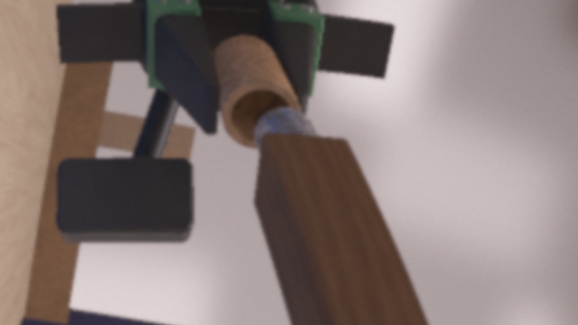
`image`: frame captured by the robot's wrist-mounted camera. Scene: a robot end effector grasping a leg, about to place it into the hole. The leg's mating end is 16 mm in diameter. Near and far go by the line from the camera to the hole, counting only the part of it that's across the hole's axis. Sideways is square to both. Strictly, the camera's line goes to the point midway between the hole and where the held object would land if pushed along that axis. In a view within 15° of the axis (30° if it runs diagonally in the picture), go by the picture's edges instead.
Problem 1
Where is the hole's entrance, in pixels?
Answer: (261, 116)
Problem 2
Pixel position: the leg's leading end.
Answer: (283, 132)
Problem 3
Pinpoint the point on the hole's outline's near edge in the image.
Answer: (251, 90)
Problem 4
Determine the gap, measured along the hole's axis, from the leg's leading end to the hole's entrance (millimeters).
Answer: 8.0 mm
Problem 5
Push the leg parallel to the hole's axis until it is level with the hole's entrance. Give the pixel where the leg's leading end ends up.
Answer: (278, 119)
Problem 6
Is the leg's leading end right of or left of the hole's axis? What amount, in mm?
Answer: Right, 4.0 mm
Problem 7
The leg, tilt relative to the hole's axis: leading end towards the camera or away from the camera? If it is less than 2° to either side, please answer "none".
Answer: none
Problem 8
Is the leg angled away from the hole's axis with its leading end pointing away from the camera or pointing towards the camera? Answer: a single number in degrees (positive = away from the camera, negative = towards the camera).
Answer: -1
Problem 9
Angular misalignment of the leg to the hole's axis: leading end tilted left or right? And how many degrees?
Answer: Left, 1°
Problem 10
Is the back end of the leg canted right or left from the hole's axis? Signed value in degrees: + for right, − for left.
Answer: 1
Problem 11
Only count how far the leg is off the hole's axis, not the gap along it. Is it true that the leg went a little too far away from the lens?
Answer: Yes
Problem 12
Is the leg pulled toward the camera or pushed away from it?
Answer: pushed
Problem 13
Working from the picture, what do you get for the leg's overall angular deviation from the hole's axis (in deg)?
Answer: 1°
